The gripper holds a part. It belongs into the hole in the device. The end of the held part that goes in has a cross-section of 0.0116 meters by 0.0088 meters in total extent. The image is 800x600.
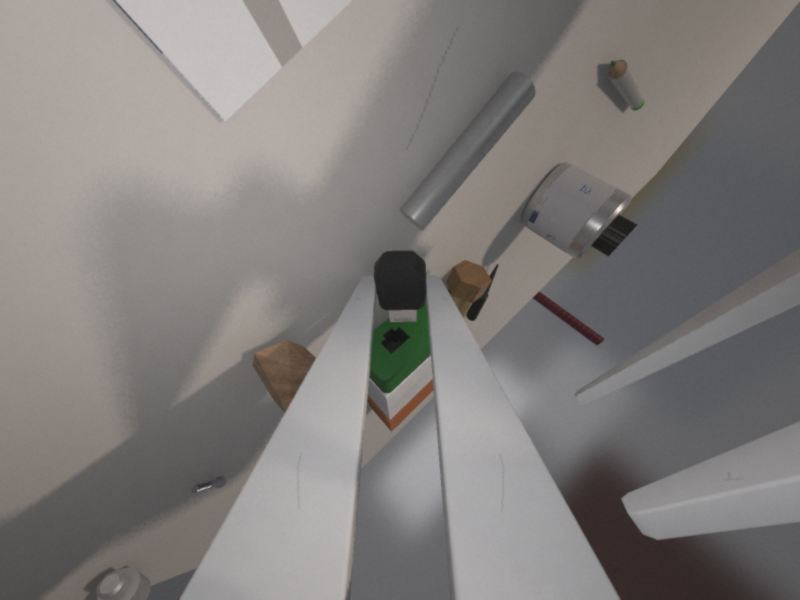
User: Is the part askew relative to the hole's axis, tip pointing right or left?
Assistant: Right
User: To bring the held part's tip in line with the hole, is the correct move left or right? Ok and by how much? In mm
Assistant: 3.9 mm left
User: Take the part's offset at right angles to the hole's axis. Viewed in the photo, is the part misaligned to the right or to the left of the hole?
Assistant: Right
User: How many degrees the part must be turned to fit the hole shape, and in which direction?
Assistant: 43.3° counterclockwise
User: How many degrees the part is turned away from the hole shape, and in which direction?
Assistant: 43.3° clockwise
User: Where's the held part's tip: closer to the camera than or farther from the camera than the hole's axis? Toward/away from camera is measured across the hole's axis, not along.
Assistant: Farther
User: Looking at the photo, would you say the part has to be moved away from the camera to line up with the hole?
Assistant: No
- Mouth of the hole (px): [395, 340]
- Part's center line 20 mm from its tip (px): [401, 291]
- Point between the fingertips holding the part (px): [401, 278]
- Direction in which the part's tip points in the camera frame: [0.05, 0.52, 0.85]
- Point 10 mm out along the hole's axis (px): [395, 331]
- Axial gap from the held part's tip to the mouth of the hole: 19.5 mm
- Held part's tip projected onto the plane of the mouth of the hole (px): [403, 333]
